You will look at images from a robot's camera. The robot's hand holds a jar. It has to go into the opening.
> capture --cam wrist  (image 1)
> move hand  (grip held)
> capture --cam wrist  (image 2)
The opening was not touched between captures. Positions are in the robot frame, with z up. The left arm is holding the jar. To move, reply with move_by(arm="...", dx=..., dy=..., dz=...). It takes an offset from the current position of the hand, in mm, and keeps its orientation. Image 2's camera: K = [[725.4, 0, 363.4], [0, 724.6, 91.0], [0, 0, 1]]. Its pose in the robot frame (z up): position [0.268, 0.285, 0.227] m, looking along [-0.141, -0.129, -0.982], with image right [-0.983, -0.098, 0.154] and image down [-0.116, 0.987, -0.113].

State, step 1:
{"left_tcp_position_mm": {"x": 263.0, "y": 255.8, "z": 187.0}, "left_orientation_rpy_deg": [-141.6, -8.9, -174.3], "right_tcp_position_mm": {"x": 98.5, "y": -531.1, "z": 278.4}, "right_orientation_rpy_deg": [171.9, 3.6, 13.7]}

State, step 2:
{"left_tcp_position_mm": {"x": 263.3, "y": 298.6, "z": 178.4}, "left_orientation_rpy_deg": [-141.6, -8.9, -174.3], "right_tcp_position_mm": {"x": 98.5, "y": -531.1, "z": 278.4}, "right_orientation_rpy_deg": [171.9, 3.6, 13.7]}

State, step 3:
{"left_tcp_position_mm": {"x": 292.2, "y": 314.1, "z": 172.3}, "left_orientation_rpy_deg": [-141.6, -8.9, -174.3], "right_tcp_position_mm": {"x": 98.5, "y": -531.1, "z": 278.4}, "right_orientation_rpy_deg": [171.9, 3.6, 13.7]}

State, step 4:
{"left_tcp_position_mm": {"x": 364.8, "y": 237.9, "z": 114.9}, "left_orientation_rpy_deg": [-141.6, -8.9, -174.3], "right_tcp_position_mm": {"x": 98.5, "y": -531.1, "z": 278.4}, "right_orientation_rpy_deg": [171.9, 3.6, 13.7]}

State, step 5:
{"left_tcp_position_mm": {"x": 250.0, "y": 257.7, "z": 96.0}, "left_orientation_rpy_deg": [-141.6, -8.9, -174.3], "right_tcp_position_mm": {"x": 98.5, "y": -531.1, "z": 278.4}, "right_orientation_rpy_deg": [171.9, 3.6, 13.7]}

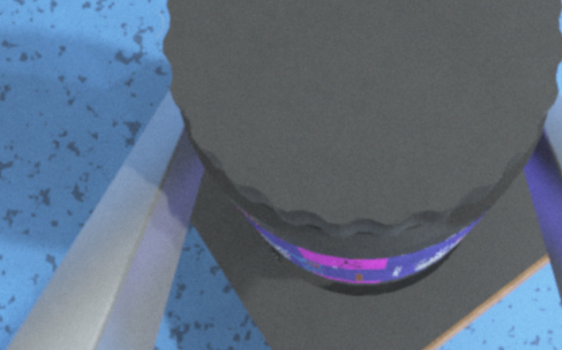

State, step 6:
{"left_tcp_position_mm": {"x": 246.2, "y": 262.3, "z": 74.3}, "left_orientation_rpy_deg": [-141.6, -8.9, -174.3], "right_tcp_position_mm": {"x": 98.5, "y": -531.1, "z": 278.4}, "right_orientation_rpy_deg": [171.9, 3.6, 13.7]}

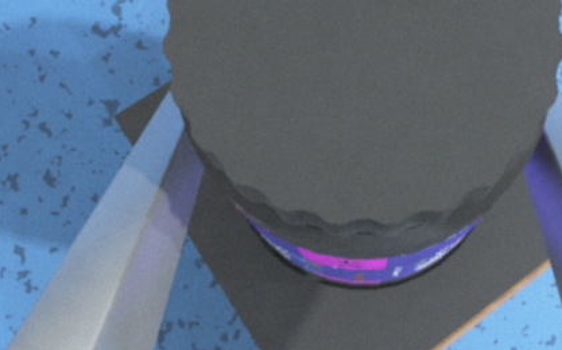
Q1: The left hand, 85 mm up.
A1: move_by(arm="left", dx=0.0, dy=0.0, dz=85.0)
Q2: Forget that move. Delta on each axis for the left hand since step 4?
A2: {"x": -118.6, "y": 24.4, "z": -40.6}
